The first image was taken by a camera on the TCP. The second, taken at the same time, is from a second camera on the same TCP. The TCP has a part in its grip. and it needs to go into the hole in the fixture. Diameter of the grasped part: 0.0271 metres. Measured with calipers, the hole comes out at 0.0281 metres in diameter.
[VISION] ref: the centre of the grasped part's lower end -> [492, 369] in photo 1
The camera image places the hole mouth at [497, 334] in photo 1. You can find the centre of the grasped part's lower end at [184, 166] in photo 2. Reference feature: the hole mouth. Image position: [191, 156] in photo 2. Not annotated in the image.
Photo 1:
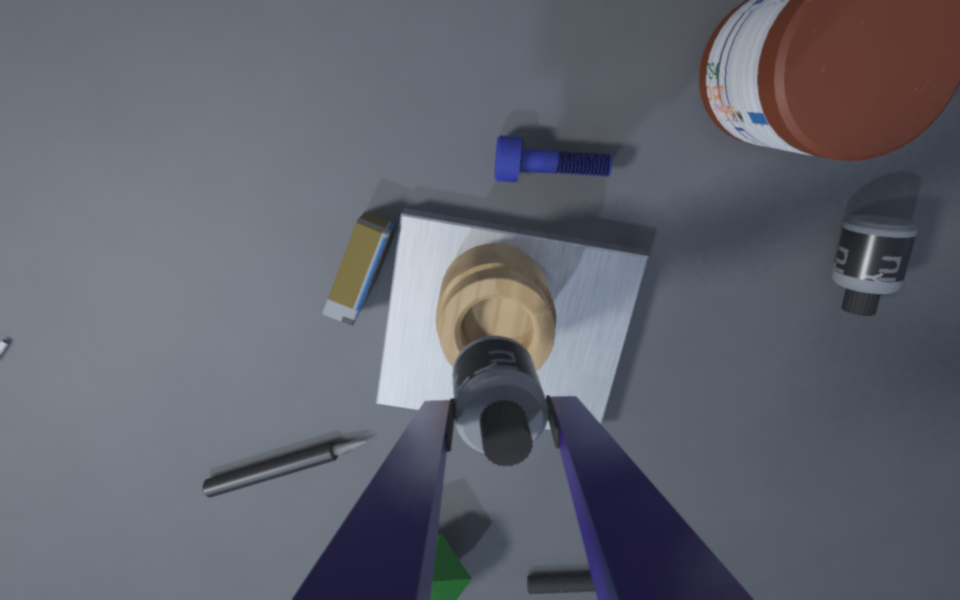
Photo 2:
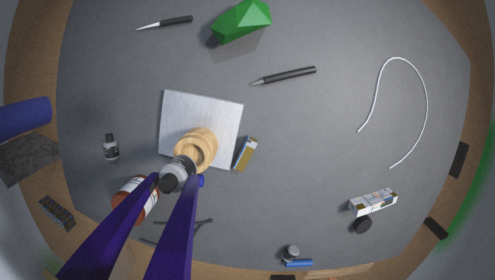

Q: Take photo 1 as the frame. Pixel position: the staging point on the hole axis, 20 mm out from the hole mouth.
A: [498, 356]
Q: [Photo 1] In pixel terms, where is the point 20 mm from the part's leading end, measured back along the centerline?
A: [499, 402]
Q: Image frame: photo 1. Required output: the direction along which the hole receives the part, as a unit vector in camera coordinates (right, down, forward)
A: [-0.01, -0.33, 0.94]
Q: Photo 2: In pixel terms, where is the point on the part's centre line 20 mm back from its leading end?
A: [176, 175]
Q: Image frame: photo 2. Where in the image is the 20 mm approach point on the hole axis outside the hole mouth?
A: [185, 163]
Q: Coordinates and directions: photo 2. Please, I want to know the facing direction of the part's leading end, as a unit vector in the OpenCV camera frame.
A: [0.07, -0.23, 0.97]
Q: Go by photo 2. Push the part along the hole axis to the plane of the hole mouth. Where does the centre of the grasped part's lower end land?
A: [193, 156]
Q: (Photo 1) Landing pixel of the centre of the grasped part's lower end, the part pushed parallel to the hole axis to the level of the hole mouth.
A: [490, 335]
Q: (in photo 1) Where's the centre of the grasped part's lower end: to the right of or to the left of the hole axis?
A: Left
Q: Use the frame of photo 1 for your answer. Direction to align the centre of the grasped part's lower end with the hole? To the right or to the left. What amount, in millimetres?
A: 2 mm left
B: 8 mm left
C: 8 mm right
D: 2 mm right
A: D
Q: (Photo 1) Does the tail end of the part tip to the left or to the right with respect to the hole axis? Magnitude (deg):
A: Right, 4°
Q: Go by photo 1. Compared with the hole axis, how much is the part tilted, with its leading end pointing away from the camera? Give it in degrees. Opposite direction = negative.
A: -3
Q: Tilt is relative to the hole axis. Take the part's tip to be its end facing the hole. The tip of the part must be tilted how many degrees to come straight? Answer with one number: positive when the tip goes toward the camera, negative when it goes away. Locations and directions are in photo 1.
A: -3°
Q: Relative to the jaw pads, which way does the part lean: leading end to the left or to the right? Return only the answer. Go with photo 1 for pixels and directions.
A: Left
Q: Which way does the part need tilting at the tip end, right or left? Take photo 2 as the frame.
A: Left
